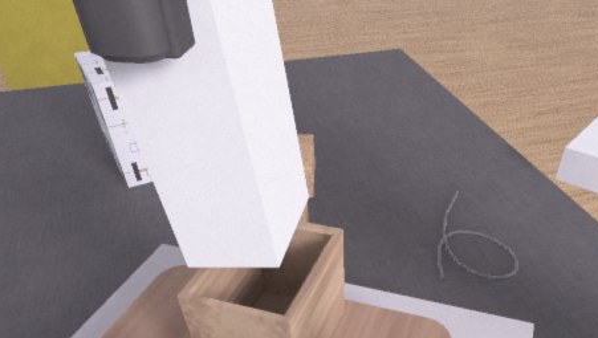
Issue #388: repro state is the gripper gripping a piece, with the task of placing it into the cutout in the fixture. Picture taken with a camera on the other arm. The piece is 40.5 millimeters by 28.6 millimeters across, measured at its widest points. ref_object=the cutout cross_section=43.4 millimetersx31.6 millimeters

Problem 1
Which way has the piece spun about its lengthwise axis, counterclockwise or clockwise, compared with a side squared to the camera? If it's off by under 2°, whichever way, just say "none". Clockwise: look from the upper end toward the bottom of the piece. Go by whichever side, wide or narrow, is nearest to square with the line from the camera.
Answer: clockwise
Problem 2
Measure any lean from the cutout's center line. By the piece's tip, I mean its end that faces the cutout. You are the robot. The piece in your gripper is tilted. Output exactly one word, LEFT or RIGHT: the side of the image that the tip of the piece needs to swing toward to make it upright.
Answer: LEFT
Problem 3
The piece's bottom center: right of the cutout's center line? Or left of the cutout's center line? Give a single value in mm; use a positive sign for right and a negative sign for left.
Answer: -2.7
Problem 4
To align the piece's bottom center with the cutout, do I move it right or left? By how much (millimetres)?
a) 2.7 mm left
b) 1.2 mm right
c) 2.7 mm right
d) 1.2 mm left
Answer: c
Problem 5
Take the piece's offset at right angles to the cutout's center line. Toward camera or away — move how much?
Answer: 1.6 mm toward the camera.
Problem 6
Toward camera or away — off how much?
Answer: 1.6 mm away from the camera.
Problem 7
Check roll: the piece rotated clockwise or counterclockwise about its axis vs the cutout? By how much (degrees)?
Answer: 9° counterclockwise
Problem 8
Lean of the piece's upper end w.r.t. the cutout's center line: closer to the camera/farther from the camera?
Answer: farther
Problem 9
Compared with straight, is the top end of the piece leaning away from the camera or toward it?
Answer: Away
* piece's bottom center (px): x=252, y=229
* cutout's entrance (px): x=266, y=260
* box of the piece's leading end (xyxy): [188, 197, 308, 267]
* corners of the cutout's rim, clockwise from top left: x=252, y=217, x=331, y=232, x=283, y=313, x=192, y=291
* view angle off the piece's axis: 60°
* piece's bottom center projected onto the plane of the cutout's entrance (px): x=257, y=258
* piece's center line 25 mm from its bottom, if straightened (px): x=240, y=157
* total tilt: 7°
